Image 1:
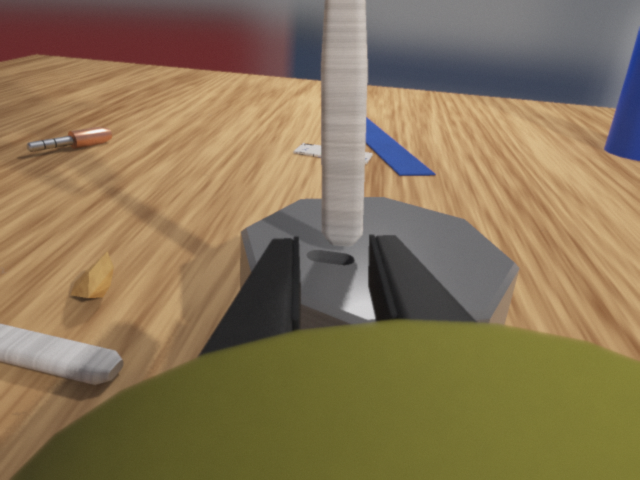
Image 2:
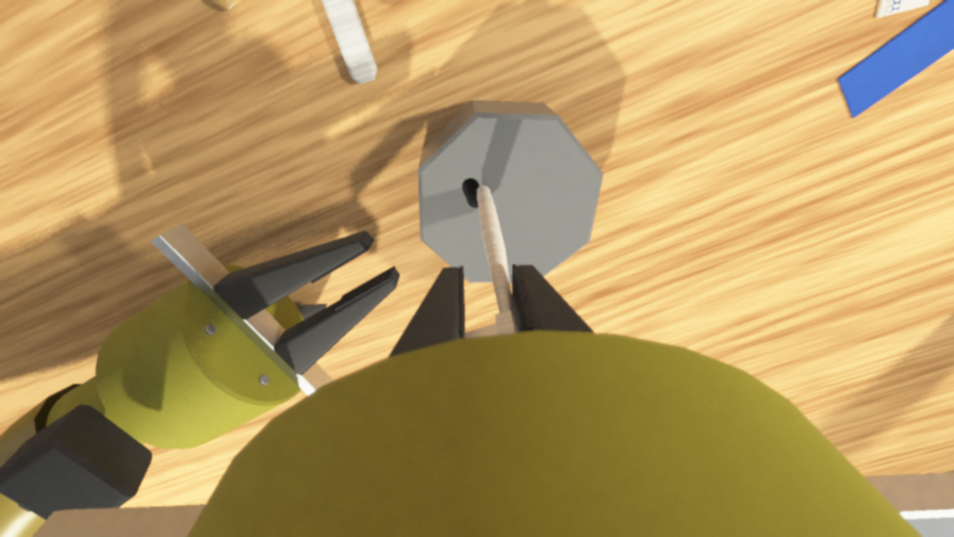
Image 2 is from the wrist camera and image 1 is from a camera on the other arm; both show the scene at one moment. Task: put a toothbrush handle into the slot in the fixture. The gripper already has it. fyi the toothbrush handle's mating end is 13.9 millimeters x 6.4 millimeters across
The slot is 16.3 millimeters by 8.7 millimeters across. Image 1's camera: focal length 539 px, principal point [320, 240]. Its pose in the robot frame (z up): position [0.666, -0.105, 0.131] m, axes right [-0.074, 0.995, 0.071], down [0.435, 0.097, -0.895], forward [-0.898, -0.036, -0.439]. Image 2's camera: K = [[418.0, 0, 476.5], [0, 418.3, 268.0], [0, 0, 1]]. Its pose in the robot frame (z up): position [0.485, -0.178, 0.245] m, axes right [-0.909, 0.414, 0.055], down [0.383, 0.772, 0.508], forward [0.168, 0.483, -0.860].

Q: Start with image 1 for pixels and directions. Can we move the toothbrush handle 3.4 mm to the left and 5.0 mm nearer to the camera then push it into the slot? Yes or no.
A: No. Swing the toothbrush handle's rear end 4° to the right, pivoting on its leading end. Then make that move, and guide it straight in.
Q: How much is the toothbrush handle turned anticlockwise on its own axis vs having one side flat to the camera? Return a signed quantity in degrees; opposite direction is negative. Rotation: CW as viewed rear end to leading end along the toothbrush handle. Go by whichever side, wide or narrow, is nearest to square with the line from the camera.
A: -7
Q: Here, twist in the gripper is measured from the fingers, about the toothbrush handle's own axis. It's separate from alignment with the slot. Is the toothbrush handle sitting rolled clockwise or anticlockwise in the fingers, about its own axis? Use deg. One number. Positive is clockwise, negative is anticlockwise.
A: -19
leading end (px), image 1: [341, 243]
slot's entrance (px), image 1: [330, 257]
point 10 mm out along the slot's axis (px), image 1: [333, 230]
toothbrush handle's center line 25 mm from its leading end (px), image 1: [342, 172]
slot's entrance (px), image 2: [473, 193]
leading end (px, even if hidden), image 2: [485, 197]
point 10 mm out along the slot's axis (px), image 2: [474, 200]
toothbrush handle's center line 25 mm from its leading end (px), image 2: [488, 213]
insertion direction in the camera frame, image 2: [-0.06, -0.51, 0.86]
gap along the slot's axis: 3.1 mm
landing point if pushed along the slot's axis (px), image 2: [485, 194]
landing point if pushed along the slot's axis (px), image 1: [341, 251]
